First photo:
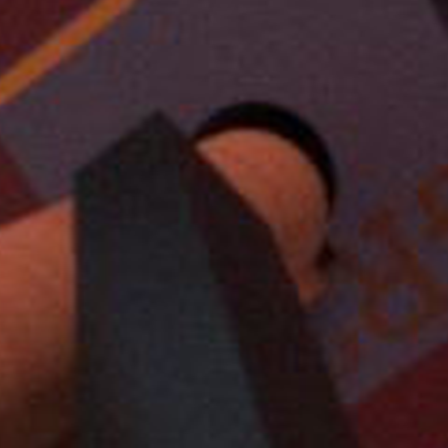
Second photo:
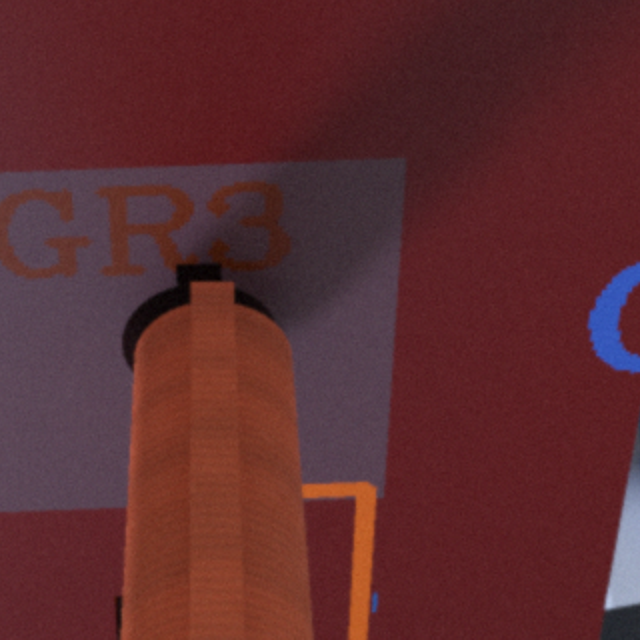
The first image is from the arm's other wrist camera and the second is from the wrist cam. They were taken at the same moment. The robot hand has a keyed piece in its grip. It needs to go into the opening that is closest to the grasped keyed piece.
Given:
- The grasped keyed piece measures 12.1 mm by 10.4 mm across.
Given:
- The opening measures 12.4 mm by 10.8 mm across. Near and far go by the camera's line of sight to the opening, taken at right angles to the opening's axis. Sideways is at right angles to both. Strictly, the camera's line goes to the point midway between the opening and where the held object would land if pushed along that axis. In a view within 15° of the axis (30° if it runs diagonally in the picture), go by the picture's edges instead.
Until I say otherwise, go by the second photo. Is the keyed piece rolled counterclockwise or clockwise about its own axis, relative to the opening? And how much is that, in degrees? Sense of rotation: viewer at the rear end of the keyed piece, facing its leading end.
0°

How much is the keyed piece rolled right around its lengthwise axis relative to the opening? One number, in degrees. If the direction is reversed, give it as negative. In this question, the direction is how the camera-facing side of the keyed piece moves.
0

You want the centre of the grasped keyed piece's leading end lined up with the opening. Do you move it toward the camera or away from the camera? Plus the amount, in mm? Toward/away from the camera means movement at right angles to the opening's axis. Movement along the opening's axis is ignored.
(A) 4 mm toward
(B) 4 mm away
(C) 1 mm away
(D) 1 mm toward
C

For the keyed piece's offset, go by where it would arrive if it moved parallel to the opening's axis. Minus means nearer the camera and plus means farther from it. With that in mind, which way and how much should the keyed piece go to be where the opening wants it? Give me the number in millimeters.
+1 mm

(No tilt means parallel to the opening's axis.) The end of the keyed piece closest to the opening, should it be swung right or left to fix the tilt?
It should be swung left.

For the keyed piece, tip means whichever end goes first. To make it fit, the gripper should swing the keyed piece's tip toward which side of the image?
Left
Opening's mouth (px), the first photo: [257, 181]
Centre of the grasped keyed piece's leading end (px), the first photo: [248, 210]
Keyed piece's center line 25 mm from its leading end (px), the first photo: [147, 266]
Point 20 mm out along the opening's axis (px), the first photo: [169, 229]
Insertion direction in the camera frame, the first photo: [0.35, 0.00, 0.94]
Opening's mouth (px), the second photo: [200, 342]
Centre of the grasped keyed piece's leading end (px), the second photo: [213, 361]
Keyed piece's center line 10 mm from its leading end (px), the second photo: [215, 483]
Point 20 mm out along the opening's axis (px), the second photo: [217, 600]
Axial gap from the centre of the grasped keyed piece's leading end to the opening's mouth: 3 mm
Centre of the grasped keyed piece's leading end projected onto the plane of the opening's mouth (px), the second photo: [211, 328]
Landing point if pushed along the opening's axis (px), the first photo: [260, 203]
